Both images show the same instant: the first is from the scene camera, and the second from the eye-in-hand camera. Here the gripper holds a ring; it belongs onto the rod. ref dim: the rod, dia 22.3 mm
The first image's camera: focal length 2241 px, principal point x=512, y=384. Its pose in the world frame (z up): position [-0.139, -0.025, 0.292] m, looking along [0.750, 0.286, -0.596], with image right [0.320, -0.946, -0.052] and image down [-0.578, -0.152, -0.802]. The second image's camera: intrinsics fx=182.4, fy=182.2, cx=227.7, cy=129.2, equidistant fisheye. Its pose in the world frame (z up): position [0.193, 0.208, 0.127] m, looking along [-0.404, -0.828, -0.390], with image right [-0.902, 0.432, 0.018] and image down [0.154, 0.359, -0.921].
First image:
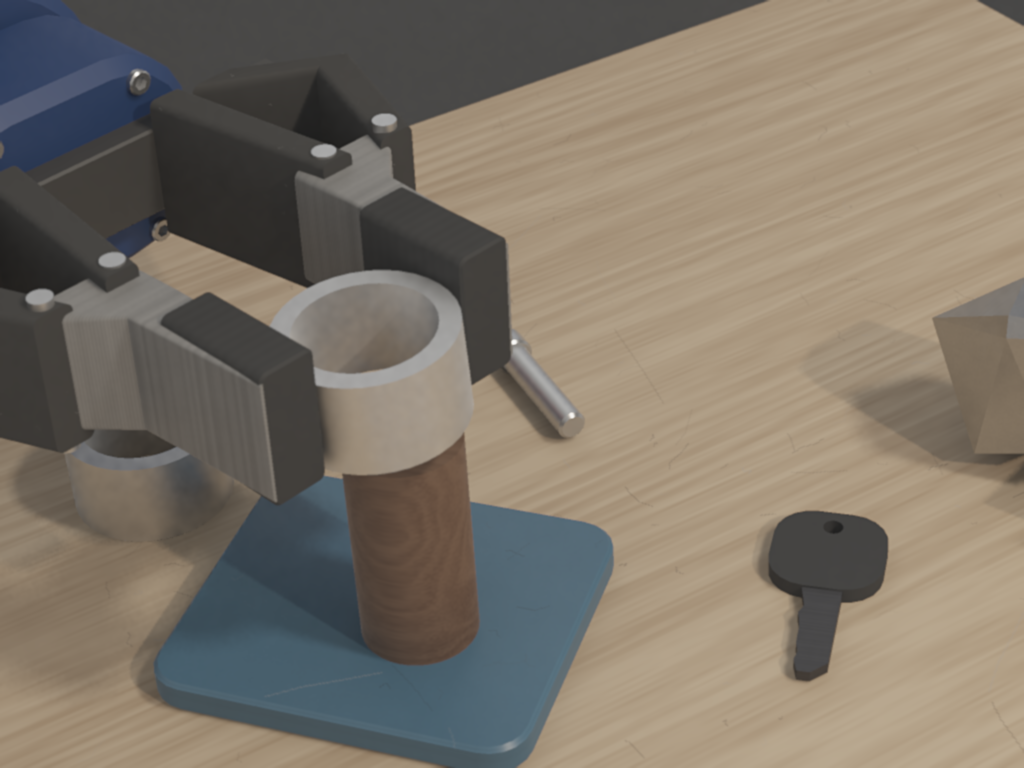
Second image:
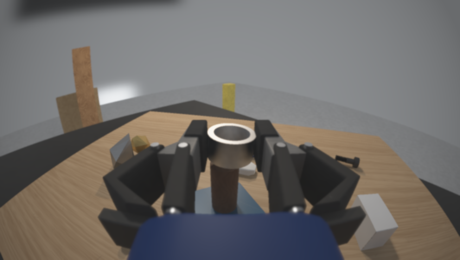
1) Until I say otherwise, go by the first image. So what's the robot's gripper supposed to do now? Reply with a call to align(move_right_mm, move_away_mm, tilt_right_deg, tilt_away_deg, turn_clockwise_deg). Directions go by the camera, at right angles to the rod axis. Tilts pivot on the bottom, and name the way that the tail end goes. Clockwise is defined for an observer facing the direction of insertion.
align(3.4, 1.9, 3, 1, 0)
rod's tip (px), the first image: x=401, y=438
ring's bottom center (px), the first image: x=379, y=414
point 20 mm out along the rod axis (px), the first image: x=391, y=345
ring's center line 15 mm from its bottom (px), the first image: x=367, y=345
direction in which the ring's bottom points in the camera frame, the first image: [0.10, 0.78, 0.61]
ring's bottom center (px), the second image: x=230, y=155
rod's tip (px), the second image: x=224, y=163
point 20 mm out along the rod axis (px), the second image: x=224, y=139
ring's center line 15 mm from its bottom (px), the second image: x=231, y=137
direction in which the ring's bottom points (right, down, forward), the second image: [-0.07, 0.91, 0.40]
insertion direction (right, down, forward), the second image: [-0.02, 0.92, 0.39]
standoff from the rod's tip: 7.2 mm
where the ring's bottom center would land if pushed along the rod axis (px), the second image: x=229, y=164
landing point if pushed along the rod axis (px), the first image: x=382, y=446
